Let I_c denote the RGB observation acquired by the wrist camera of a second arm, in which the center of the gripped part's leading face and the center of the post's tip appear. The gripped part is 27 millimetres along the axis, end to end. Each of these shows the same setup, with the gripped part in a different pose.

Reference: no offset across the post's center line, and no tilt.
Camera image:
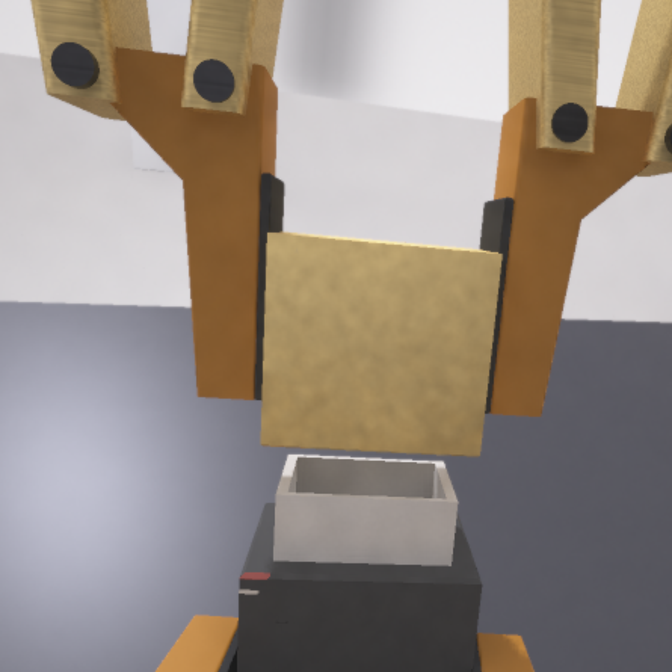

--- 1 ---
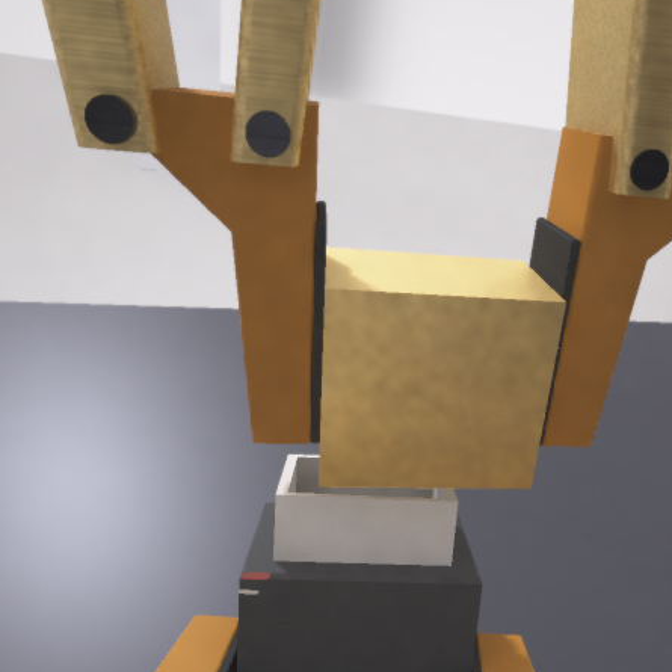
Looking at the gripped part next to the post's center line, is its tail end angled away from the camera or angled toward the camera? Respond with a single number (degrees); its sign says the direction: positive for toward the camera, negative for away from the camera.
11
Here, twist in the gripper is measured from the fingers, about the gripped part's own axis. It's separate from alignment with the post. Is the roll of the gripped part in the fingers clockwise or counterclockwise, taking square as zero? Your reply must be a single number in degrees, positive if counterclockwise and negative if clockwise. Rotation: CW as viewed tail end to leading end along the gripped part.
-1
